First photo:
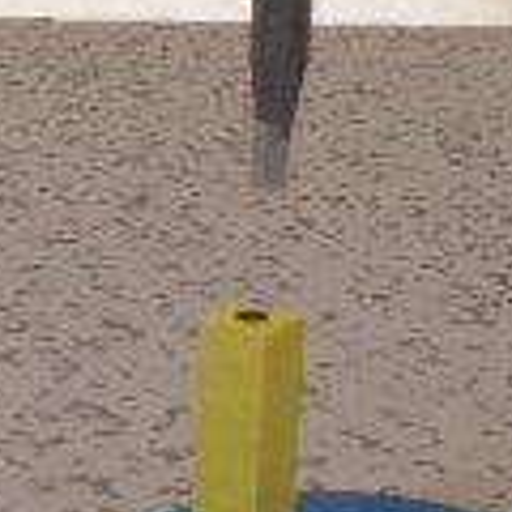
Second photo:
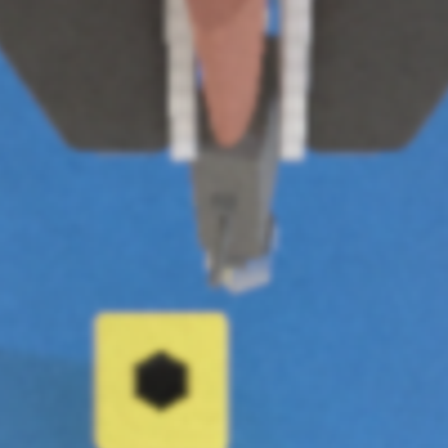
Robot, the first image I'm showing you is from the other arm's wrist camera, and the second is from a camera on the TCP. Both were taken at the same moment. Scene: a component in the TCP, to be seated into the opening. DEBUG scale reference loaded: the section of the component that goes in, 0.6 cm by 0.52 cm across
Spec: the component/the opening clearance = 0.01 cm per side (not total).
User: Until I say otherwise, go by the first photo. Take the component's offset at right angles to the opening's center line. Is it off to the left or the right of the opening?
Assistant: right
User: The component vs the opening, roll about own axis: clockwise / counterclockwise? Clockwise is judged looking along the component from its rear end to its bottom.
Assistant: clockwise
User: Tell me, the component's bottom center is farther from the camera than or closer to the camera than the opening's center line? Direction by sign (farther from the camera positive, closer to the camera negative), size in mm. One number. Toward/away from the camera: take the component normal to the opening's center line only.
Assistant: -9.9
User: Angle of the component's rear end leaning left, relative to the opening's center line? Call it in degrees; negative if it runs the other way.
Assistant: -1.7
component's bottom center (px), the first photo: (268, 186)
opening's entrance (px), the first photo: (252, 316)
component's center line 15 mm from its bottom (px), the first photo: (276, 88)
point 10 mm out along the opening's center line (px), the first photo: (255, 256)
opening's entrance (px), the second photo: (160, 380)
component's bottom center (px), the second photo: (241, 258)
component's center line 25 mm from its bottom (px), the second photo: (238, 181)
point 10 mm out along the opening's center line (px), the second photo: (157, 365)
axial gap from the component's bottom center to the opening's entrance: 24.3 mm
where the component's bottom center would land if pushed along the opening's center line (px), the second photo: (239, 309)
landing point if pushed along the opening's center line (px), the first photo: (261, 338)
